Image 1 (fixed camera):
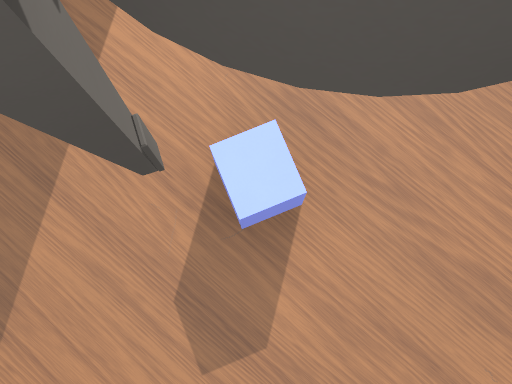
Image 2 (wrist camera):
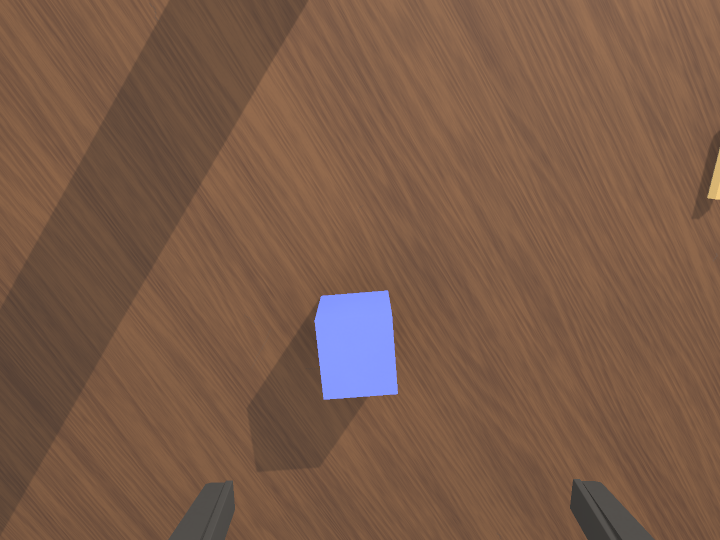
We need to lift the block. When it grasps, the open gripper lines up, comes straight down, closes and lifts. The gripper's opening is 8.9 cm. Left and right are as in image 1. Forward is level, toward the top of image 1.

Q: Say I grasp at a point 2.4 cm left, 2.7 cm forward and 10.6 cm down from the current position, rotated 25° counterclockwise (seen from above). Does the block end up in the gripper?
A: No.
